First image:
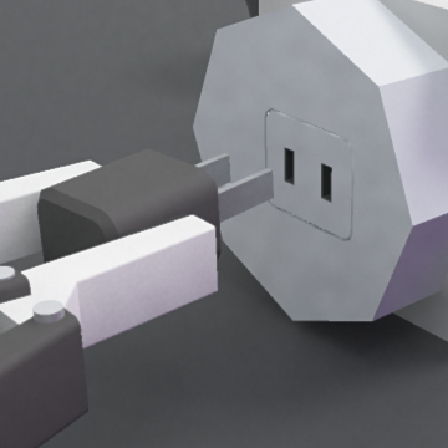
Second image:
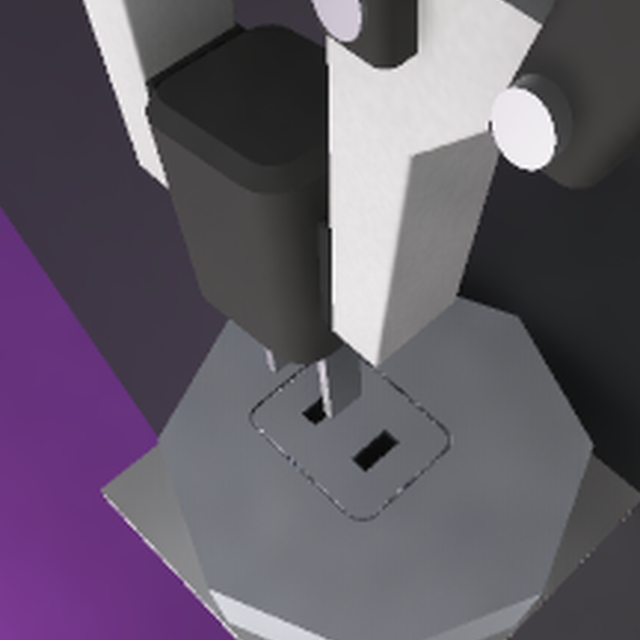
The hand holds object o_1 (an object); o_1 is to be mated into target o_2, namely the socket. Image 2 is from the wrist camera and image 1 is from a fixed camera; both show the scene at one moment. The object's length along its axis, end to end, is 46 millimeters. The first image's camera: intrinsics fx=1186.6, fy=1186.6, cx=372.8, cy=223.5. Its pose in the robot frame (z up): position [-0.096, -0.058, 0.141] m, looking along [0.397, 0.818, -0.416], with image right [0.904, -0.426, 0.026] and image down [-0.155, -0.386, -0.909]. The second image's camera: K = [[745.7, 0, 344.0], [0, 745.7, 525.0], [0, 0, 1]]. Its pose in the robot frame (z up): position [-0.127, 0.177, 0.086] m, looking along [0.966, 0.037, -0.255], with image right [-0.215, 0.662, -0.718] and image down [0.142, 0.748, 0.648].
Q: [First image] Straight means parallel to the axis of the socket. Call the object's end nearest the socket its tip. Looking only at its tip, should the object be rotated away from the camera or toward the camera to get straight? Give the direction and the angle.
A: Toward the camera, 5°

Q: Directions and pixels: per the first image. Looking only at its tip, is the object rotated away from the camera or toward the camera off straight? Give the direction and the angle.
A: Away from the camera, 5°

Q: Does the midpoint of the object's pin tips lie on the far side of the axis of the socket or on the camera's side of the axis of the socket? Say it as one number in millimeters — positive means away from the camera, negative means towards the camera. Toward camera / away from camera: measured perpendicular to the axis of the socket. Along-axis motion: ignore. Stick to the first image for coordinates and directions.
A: -4.5

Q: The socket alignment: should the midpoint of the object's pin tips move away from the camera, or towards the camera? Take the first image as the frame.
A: away

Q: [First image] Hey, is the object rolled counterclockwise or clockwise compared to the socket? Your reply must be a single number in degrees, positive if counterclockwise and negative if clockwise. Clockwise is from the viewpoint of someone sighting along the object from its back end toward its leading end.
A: 0

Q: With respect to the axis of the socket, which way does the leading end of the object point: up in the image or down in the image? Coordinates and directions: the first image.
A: up

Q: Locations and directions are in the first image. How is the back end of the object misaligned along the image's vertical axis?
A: Tilted down
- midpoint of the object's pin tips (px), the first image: [250, 174]
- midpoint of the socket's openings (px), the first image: [307, 174]
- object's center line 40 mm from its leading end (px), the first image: [99, 240]
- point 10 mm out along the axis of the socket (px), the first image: [272, 185]
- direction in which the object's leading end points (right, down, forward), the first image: [0.64, -0.34, 0.69]
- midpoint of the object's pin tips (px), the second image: [315, 382]
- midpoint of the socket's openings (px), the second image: [350, 427]
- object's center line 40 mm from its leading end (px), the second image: [278, 144]
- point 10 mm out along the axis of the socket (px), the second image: [350, 398]
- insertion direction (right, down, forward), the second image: [0.00, 0.37, 0.93]
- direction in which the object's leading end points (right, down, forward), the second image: [0.06, 0.47, 0.88]
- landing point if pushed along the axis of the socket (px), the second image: [319, 438]
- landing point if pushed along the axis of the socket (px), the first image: [314, 154]

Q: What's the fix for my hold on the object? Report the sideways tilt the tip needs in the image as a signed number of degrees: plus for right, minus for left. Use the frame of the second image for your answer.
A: -3°

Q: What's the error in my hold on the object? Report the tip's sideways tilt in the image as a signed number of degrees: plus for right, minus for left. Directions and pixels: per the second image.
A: 3°

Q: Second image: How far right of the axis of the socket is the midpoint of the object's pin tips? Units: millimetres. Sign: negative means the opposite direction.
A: -5.5

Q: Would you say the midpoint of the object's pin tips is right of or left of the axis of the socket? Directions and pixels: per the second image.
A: left
